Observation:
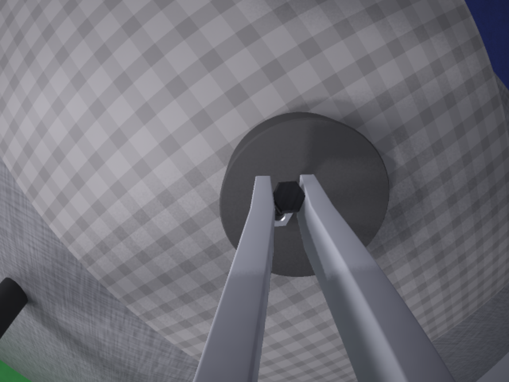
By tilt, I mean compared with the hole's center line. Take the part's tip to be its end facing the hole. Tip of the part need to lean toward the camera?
Yes
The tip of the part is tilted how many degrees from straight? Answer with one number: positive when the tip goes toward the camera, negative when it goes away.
-31°
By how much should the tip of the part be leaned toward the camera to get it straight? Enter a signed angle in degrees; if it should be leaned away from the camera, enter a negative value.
31°
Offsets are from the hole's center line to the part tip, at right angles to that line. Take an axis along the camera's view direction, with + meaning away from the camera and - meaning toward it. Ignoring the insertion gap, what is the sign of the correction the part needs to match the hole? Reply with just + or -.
+
